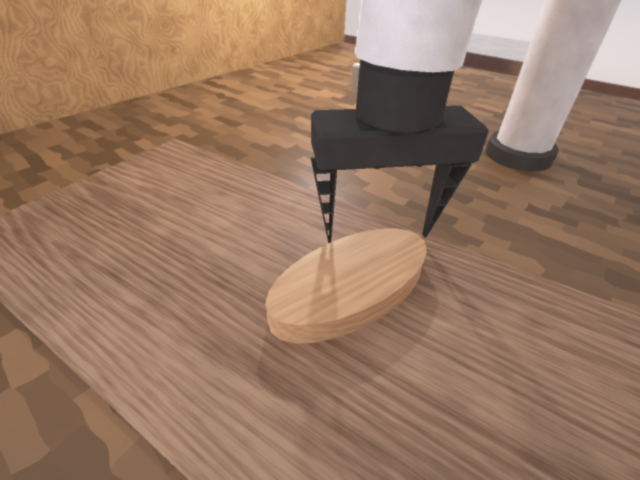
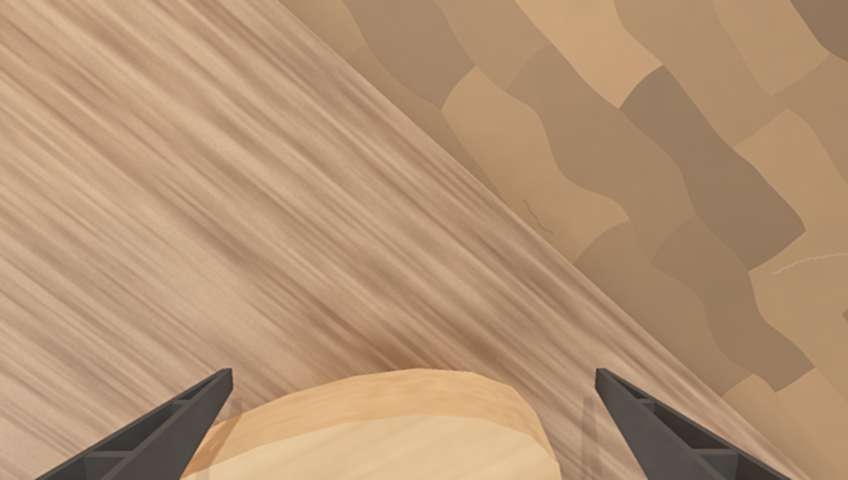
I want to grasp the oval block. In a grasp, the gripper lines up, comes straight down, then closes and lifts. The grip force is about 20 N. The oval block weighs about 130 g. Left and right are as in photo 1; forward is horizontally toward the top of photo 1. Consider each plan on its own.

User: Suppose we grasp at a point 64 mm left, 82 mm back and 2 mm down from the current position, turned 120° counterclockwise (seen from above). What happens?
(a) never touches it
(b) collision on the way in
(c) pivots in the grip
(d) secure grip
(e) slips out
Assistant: d

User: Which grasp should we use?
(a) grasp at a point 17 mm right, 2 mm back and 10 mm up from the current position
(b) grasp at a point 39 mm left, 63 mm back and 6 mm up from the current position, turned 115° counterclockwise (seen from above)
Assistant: (b)

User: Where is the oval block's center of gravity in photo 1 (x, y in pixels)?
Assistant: [351, 279]

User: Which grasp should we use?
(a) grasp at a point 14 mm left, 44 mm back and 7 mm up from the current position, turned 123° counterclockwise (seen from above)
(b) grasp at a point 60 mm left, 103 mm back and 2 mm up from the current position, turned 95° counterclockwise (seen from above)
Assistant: (a)

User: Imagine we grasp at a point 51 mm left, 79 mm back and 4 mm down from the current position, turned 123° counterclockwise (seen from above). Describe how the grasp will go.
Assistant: It's held firmly, and lifts cleanly.

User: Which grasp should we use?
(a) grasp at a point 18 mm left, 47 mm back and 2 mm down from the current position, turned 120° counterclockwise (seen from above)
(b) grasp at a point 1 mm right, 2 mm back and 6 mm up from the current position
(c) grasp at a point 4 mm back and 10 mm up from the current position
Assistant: (a)
